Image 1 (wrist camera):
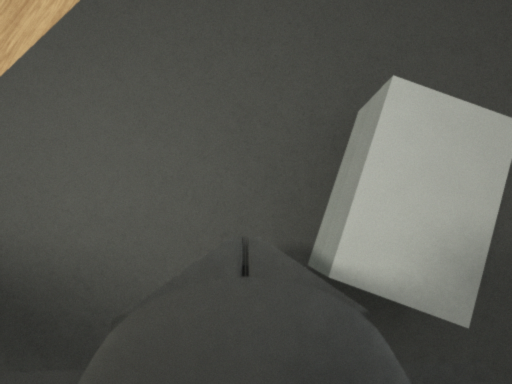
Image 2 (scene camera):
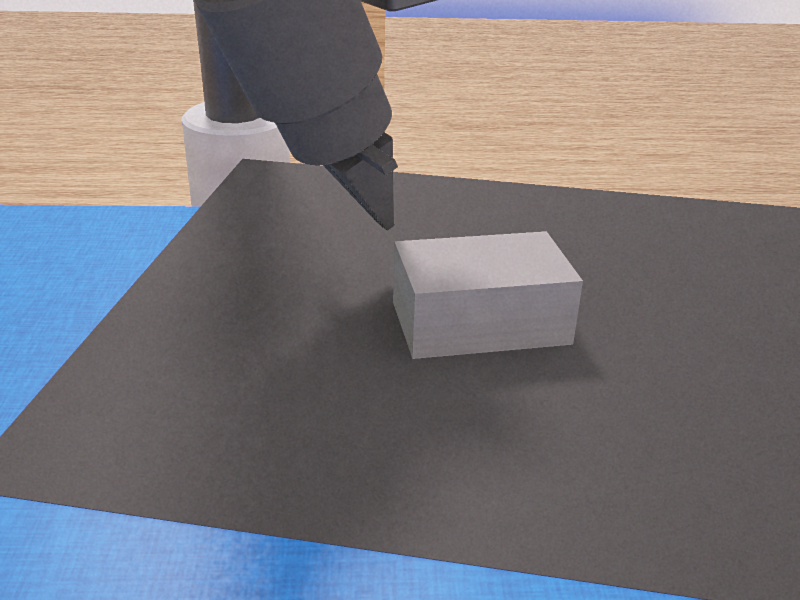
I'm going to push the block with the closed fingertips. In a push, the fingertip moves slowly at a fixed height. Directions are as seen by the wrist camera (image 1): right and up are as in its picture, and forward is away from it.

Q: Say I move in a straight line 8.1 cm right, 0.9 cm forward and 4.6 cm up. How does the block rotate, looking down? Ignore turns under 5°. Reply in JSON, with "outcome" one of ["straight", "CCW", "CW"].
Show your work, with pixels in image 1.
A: The push goes from (245, 241) to (424, 137).
In image 1, it goes mostly right.
The center of mass is at (403, 200). Projected to the push's height, it's at (419, 197).
The push's line passes above the center of mass.
Pushing right, above the center of mass, turns it clockwise.
Answer: {"outcome": "CW"}
